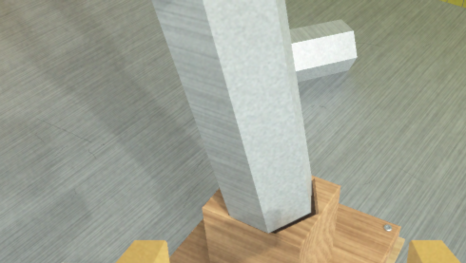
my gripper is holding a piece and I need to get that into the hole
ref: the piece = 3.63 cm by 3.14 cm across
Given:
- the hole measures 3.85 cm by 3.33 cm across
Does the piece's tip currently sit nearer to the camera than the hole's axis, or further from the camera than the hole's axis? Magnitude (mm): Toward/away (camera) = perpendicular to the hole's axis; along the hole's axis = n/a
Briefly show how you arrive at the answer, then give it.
Lower end at (271, 196), hole at (273, 195)
Gap along the axis ≈ 3.3 mm
Pushed straight in, it lands at (271, 202)
Its miss has a component of 6.4 px nearer to the camera
Scale that way ≈ 1.78 px/mm
Offset = 6.4 / 1.78 = 3.6 mm
Answer: 3.6 mm nearer
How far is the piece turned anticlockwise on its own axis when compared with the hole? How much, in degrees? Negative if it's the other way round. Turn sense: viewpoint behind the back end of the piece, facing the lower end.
-5
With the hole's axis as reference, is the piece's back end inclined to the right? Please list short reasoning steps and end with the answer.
Lower end at (271, 196)
50 mm back along its center line: (245, 94)
If it were straight, that would be at (271, 86)
The difference has a component of 25.0 px to the left
At about 3.13 px/mm, that's 25.0 / 3.13 = 8.0 mm
Its back end leans asin(8.0 / 50) = 9° that way, so its lower end points to the right
Answer: no
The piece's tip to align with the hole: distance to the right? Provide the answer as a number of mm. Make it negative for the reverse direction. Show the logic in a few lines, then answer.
Lower end at (271, 196), hole at (273, 195)
Gap along the axis ≈ 3.3 mm
Pushed straight in, it lands at (271, 202)
Its miss has a component of 1.5 px to the left
Scale that way ≈ 2.5 px/mm
Offset = 1.5 / 2.5 = 0.6 mm
Answer: 0.6
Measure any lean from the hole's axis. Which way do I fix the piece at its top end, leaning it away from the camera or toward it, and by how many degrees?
Away from the camera, 4°
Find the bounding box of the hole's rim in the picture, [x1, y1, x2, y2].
[231, 165, 315, 229]
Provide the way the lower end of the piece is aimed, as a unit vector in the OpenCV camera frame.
[0.14, 0.60, 0.79]
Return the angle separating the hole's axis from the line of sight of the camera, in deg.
45
